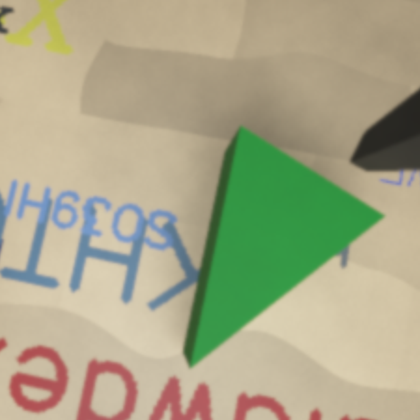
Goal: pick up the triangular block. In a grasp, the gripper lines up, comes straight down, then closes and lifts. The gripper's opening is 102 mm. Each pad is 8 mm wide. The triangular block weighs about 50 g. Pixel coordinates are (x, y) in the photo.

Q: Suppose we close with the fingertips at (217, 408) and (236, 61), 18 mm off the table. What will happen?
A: It's held firmly, and lifts cleanly.
